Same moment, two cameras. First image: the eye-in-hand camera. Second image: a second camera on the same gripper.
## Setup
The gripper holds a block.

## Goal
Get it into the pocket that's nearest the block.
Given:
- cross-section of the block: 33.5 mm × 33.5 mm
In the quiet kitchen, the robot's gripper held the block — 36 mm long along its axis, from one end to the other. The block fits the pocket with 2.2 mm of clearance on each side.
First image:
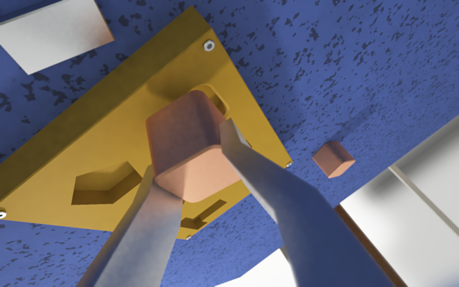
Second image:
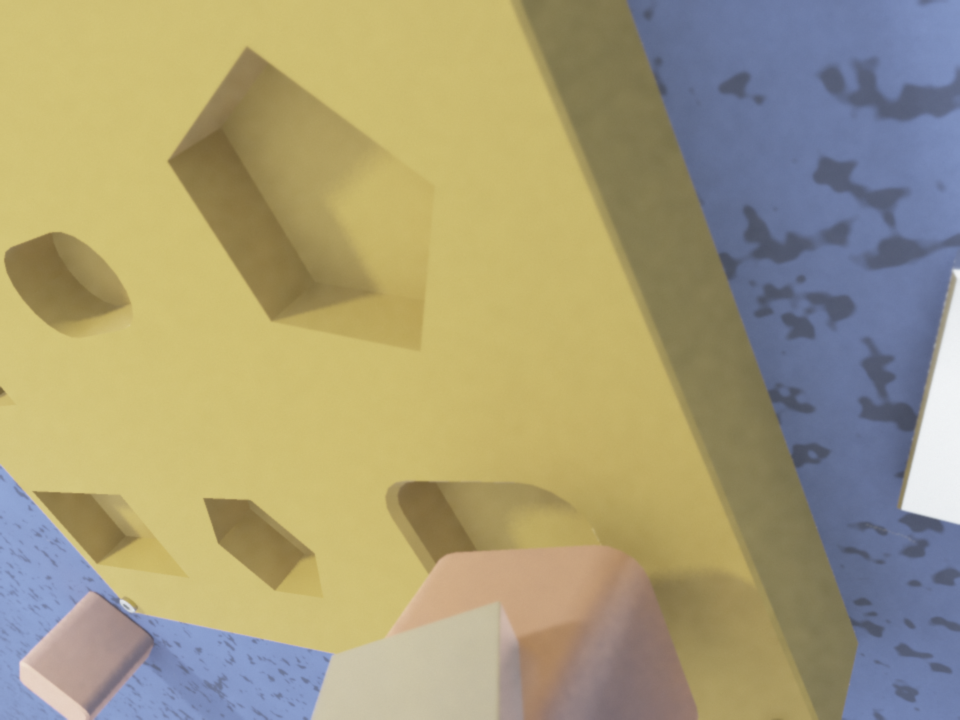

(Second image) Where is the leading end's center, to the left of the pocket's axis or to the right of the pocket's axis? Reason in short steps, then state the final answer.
Leading end at [564, 639], pocket at [512, 572]
Gap along the axis ≈ 11.5 mm
Pushed straight in, it lands at [594, 578]
Its miss has a component of 74.8 px to the right
Scale that way ≈ 6.39 px/mm
Offset = 74.8 / 6.39 = 11.7 mm
Final answer: Right
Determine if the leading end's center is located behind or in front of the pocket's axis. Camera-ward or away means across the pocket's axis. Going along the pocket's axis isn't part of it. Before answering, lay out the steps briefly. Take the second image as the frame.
The second image: leading end at [564, 639], pocket at [512, 572]
The first image: leading end at [187, 121], pocket at [193, 118]
Let g be the gap along the axis, d the offset away from the second image's camera, and s the offset to the right in the second image
s ≈ 11.7 mm
In the second image it looks 4.1 mm out along the axis: 0.86 g + 0.5 d - 0.02 s = 4.1
In the first image it looks -3.5 mm across the axis (right is positive): 0.86 d + 0.51 s = -3.5
Solving: g = 11.4 mm, d = -11.0 mm
Final answer: In front
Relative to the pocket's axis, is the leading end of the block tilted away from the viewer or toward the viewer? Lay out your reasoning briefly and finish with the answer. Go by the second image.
If it were straight, the block would be seen about 62° from end-on
It's seen about 49° from end-on
Its rear end leans 62 - 49 = 13° toward the viewer, so its leading end points away from the viewer
Final answer: Away
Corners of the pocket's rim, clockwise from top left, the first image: [149, 125], [205, 81], [231, 112], [184, 148]
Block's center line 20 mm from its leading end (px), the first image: [196, 150]
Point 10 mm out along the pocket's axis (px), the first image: [201, 130]
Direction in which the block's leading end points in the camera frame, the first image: [-0.29, -0.75, 0.60]
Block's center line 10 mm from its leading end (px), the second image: [540, 691]
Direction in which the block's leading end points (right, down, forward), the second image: [0.41, -0.44, 0.80]
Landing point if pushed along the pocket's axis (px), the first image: [178, 106]
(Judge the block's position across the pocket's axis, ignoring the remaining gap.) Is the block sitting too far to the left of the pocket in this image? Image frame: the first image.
Yes
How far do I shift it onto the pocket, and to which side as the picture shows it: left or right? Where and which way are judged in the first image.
3.7 mm to the right
